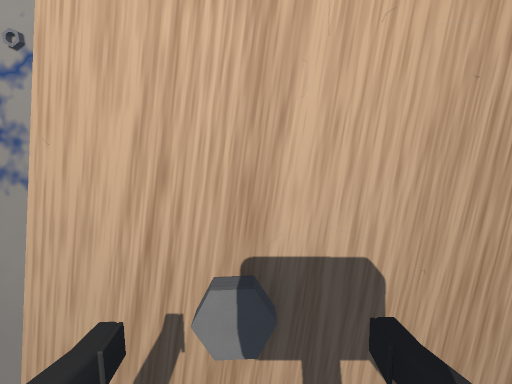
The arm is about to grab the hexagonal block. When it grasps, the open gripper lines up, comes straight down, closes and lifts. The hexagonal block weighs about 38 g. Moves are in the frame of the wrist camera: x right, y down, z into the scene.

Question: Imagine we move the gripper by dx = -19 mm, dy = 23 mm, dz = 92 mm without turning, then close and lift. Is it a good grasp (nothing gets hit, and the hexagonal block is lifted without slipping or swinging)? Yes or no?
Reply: Yes

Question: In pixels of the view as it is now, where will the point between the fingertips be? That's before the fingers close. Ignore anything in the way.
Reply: [221, 313]

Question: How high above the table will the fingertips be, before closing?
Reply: 16 mm
